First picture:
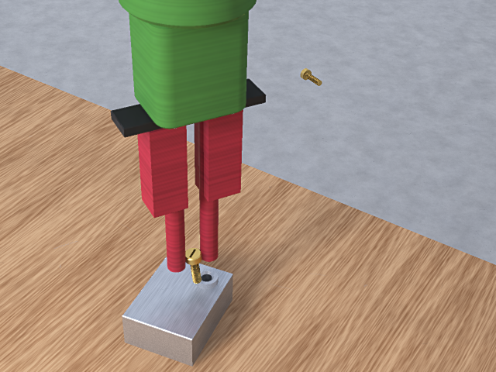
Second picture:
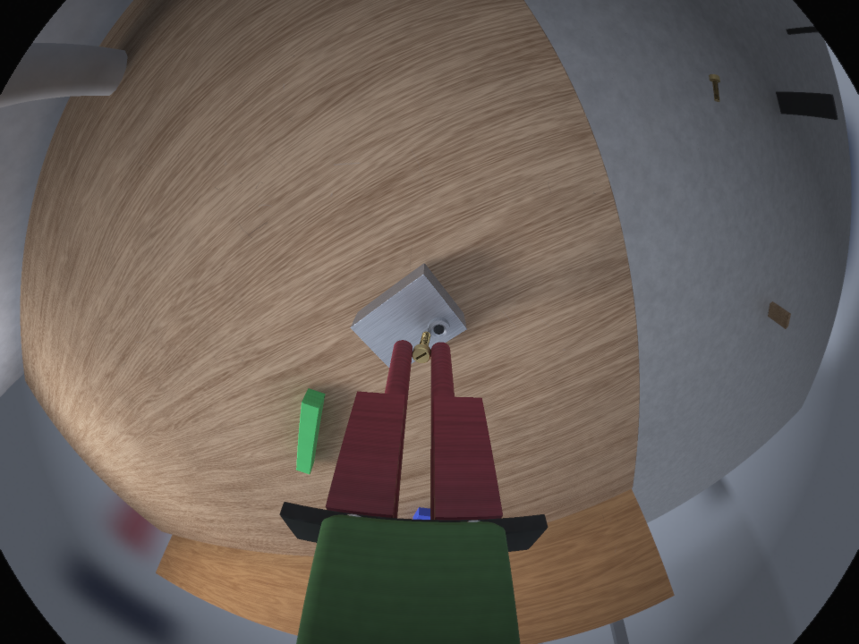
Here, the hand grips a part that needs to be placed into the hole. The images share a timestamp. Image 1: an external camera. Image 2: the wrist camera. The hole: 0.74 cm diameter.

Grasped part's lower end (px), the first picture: (197, 280)
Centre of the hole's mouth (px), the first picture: (206, 276)
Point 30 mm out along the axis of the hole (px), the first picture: (206, 243)
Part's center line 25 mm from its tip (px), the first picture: (192, 254)
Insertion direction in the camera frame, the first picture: [-0.03, 0.80, 0.60]
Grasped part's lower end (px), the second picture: (426, 335)
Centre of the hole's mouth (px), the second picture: (438, 330)
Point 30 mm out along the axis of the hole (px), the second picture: (440, 355)
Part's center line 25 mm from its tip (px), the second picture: (421, 355)
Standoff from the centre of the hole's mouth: 2 mm
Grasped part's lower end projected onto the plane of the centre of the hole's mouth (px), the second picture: (426, 333)
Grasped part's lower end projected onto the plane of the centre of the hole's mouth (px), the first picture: (197, 282)
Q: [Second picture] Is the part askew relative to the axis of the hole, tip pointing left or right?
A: Right
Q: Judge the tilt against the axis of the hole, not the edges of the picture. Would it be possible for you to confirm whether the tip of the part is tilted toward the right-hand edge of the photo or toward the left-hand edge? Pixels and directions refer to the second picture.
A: It is tilted toward the right-hand edge.
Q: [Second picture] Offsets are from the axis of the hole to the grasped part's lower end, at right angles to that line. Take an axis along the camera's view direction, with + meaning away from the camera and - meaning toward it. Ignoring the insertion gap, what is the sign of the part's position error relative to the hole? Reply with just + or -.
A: +
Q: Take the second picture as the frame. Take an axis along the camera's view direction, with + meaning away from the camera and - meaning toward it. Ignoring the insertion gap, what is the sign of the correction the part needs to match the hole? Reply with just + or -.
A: -
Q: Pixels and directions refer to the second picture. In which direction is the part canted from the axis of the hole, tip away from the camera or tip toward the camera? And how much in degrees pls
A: Away, 1°
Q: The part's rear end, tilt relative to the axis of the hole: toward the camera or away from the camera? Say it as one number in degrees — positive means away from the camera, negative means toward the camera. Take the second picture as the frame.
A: -1
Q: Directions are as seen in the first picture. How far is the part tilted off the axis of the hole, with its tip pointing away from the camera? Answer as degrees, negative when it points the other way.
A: 2
